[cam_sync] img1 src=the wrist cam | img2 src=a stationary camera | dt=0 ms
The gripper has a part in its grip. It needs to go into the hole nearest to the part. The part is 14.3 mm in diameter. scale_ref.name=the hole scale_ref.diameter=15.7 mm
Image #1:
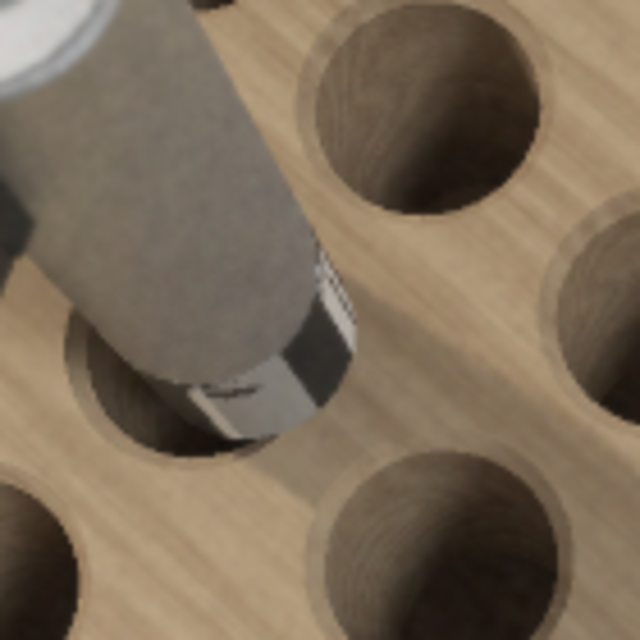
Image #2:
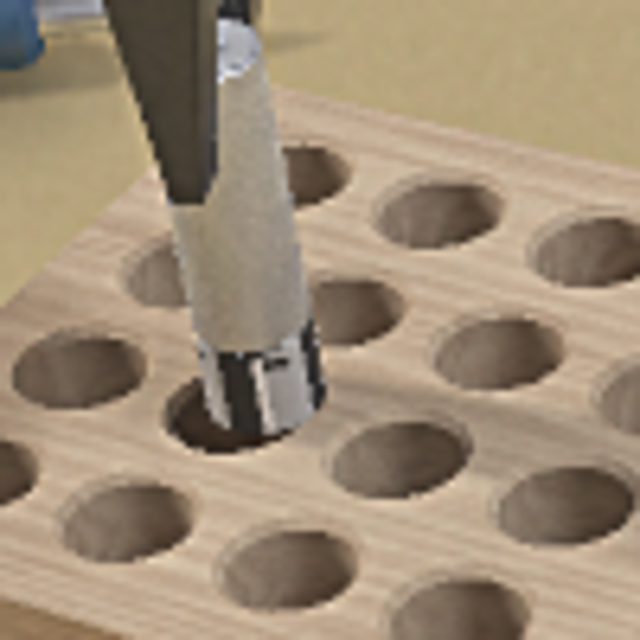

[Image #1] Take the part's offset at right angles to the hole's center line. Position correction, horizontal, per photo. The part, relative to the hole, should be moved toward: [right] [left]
Left
